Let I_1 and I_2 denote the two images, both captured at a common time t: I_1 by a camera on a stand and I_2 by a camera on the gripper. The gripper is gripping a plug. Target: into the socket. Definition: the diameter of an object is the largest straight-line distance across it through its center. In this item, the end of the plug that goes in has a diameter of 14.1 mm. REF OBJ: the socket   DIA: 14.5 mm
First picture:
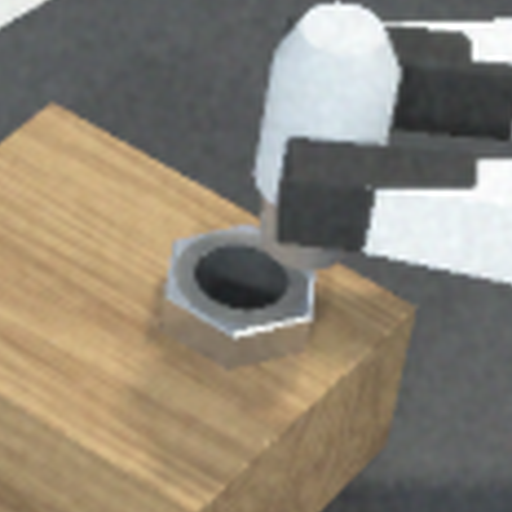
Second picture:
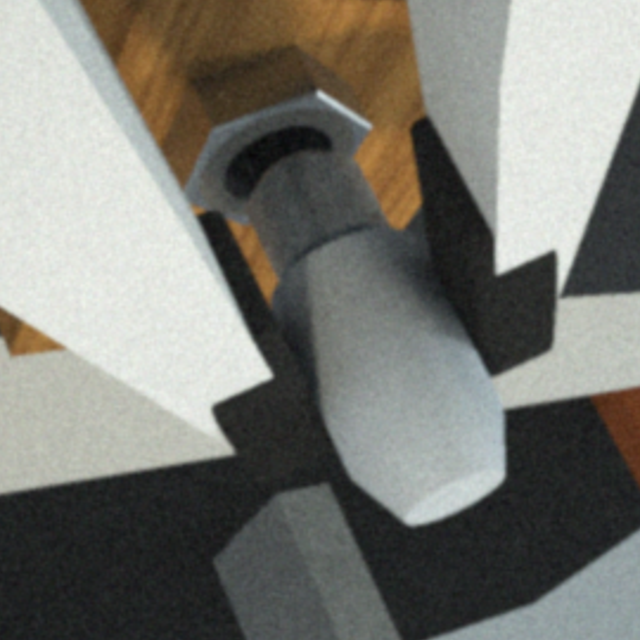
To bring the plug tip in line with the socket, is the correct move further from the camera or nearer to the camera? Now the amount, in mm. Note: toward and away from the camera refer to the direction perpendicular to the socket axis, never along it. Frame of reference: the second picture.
further, 8.3 mm
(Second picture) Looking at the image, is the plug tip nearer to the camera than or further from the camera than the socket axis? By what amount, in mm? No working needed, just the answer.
nearer, 8.3 mm
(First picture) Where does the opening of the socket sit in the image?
x=241, y=277
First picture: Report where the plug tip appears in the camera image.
x=302, y=248
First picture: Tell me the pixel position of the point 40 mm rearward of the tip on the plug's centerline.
x=341, y=42
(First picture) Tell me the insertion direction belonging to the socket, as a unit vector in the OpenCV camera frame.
[-0.06, 0.70, 0.71]
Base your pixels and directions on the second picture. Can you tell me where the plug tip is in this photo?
x=297, y=178
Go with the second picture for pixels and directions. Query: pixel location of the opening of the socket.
x=278, y=164
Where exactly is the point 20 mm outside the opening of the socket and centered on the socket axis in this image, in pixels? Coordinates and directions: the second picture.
x=343, y=296
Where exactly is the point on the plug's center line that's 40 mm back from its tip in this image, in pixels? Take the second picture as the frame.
x=445, y=477
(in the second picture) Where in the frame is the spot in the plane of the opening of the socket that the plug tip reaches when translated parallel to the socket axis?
x=271, y=125
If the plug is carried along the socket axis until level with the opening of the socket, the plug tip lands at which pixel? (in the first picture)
x=295, y=286
